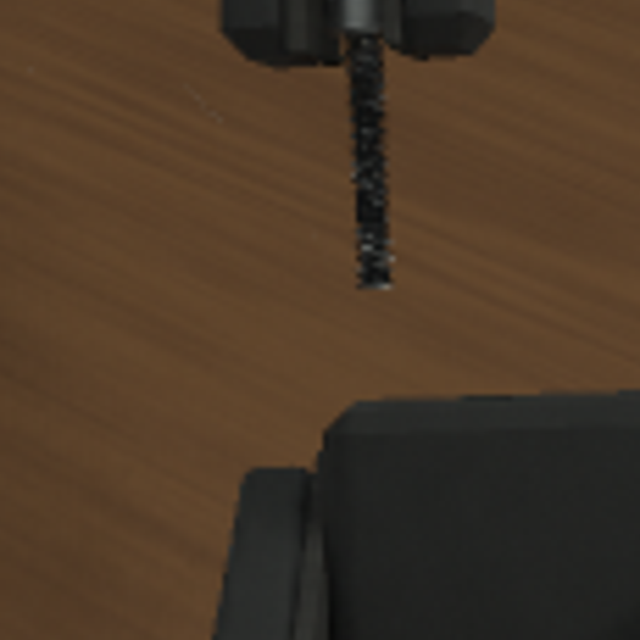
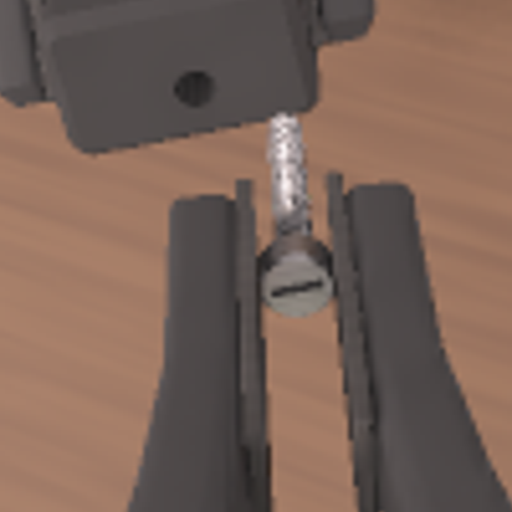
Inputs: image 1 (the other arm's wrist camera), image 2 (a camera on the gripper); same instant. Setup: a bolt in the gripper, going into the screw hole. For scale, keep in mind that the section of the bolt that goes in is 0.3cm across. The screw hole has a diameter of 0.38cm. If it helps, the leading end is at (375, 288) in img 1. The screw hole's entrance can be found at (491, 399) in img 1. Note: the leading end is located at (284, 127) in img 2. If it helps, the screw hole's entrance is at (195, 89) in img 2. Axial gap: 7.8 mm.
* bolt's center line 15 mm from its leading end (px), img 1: (366, 75)
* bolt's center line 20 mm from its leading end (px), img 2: (297, 281)
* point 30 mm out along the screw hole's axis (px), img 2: (192, 324)
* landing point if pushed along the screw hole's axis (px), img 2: (281, 76)
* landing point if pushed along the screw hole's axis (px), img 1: (378, 402)
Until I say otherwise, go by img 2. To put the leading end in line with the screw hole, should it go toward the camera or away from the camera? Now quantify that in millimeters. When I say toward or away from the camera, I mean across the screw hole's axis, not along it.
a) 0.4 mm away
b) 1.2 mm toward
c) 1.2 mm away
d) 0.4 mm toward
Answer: c
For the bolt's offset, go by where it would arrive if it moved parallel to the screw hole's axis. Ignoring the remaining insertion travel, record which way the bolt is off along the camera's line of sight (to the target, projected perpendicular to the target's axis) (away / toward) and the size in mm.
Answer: Toward, 1.2 mm
